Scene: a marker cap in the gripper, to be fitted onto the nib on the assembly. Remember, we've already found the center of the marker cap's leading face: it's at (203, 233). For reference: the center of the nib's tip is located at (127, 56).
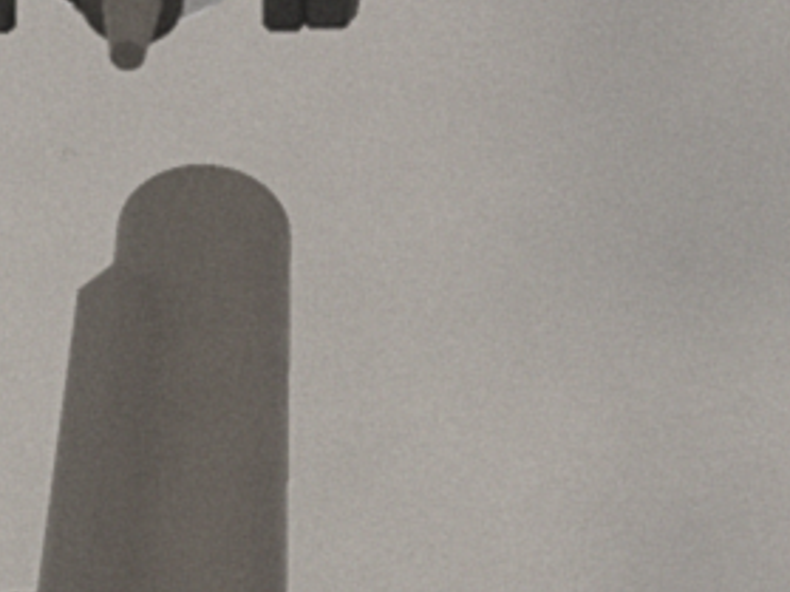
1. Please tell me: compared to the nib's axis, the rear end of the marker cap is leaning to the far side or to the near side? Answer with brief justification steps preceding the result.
Leading end at (203, 233)
20 mm back along its center line: (187, 485)
If it were straight, that would be at (195, 497)
The difference has a component of 12.0 px to the near side
At about 15.01 px/mm, that's 12.0 / 15.01 = 0.8 mm
Its rear end leans asin(0.8 / 20) = 2° that way, so its leading end points to the far side
Final answer: Near side

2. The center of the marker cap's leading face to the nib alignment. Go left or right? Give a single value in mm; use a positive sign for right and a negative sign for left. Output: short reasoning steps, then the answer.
Leading end at (203, 233), nib at (127, 56)
Gap along the axis ≈ 0.3 mm
Pushed straight on, it lands at (203, 230)
Its miss has a component of 85.9 px right
Scale that way ≈ 19.16 px/mm
Offset = 85.9 / 19.16 = 4.5 mm
Final answer: -4.5

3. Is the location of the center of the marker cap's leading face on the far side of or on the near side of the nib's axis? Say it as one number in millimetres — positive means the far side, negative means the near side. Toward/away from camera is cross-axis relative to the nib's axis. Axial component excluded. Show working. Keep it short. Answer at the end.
Leading end at (203, 233), nib at (127, 56)
Gap along the axis ≈ 0.3 mm
Pushed straight on, it lands at (203, 230)
Its miss has a component of 169.6 px to the far side
Scale that way ≈ 15.65 px/mm
Offset = 169.6 / 15.65 = 10.8 mm
Final answer: 10.8

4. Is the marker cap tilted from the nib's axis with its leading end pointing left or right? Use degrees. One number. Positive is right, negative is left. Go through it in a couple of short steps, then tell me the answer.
Leading end at (203, 233)
20 mm back along its center line: (187, 485)
If it were straight, that would be at (195, 497)
The difference has a component of 8.5 px left
At about 21.27 px/mm, that's 8.5 / 21.27 = 0.4 mm
Its rear end leans asin(0.4 / 20) = 1° that way, so its leading end points right
Final answer: 1

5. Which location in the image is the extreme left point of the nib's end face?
(109, 55)

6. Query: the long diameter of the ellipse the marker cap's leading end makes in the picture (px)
174 px

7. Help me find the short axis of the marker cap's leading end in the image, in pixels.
141 px

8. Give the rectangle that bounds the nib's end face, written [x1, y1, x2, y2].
[109, 40, 145, 71]

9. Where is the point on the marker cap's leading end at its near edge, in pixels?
(209, 161)

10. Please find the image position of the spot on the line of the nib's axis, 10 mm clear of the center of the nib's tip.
(117, 175)

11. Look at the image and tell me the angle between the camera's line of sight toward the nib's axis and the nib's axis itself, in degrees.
34°

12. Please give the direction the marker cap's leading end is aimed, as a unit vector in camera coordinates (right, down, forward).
[0.05, -0.66, 0.75]
